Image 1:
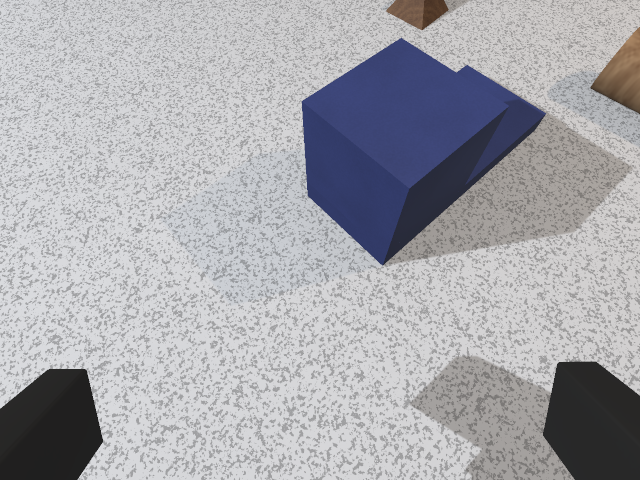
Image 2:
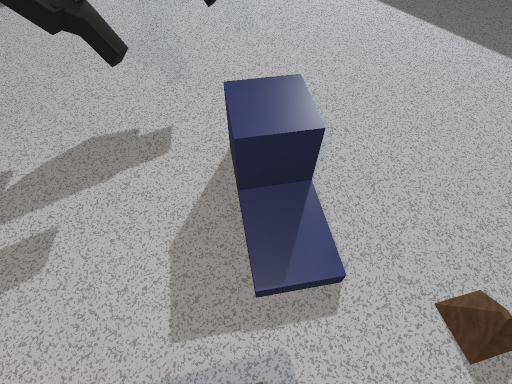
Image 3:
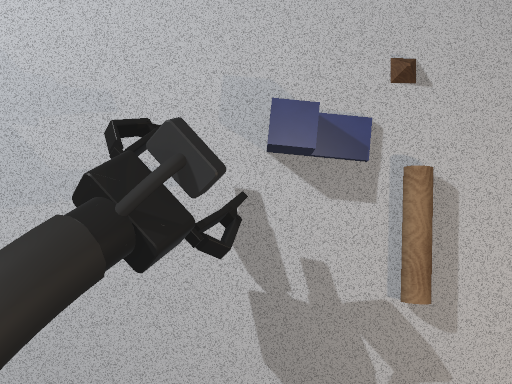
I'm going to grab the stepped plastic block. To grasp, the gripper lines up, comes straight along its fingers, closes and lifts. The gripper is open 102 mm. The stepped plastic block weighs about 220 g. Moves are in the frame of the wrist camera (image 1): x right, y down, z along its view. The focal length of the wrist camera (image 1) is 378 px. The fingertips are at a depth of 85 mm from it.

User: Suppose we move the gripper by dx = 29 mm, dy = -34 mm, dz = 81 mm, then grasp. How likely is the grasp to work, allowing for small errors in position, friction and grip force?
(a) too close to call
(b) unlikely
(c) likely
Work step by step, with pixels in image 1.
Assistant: Open fingertips: (271, 248) and (503, 244)
Their height above the table: 17 mm
Way in: clear.
The fingers overlap it by 12 mm from their tips.
They meet a corner or a slope.
That's too steep for friction to hold.
Answer: b

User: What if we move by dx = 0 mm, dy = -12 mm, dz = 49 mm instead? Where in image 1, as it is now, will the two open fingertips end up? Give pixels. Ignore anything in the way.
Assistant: (177, 312) and (465, 308)

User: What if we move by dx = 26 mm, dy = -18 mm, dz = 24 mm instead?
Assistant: (236, 307) and (591, 302)

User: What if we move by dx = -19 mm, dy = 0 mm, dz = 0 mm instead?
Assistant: (10, 407) and (464, 400)

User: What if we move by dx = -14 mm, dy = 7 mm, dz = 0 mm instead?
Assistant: (35, 437) and (489, 430)
